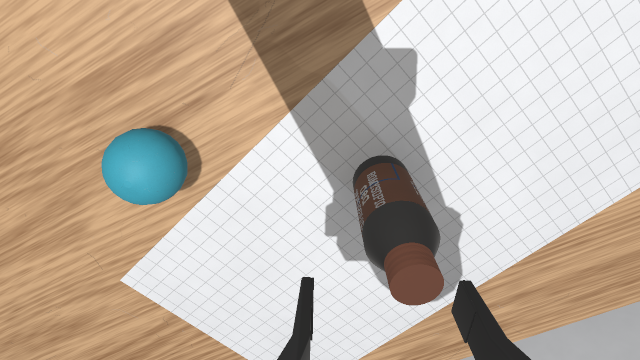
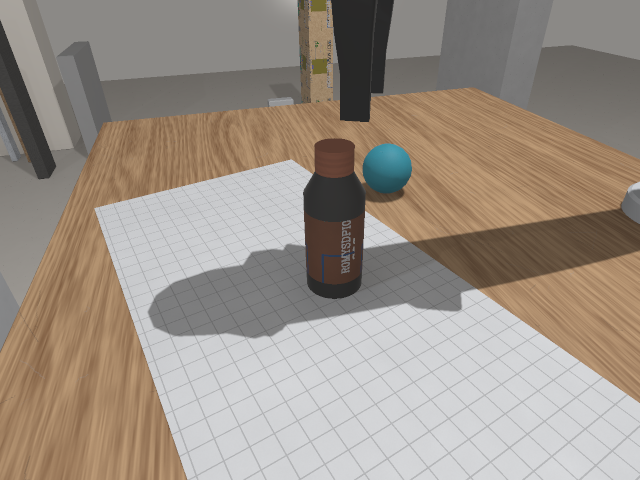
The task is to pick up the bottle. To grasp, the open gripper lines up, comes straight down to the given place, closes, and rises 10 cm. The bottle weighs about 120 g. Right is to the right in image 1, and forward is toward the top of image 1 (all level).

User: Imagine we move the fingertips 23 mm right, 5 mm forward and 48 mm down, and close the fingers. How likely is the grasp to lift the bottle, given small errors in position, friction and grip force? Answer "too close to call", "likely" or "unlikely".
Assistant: unlikely
